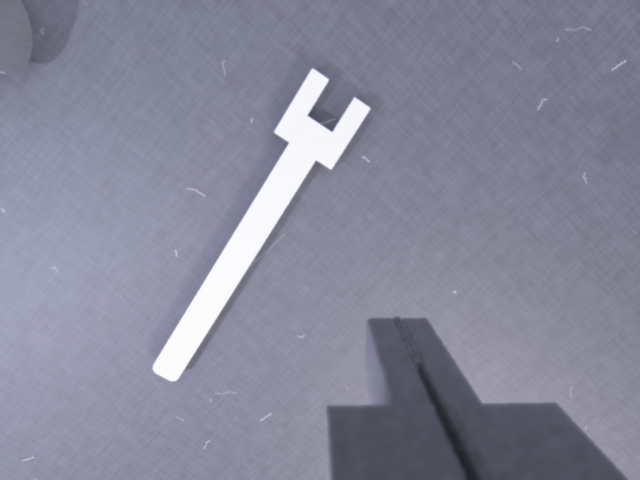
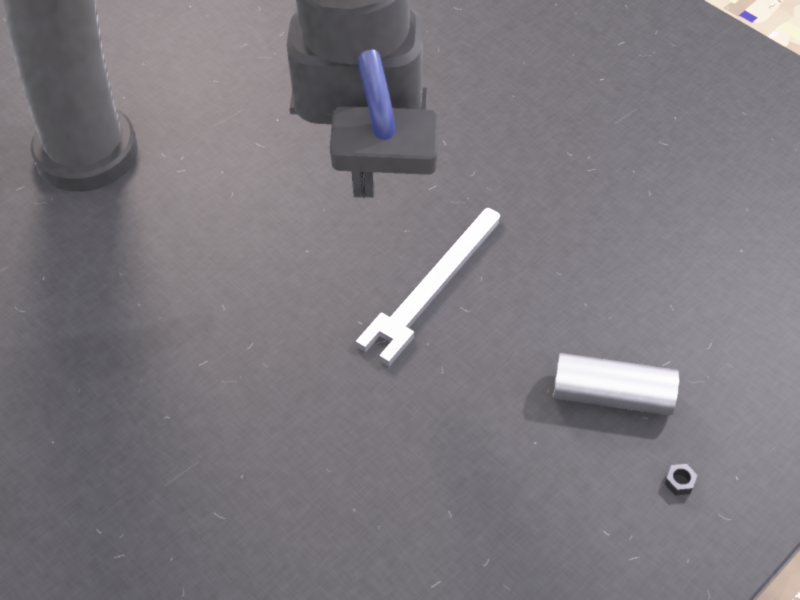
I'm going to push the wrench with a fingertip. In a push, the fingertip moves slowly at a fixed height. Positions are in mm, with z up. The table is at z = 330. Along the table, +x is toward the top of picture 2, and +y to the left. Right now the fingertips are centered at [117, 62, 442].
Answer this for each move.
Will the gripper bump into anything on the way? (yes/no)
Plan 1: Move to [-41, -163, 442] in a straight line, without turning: no
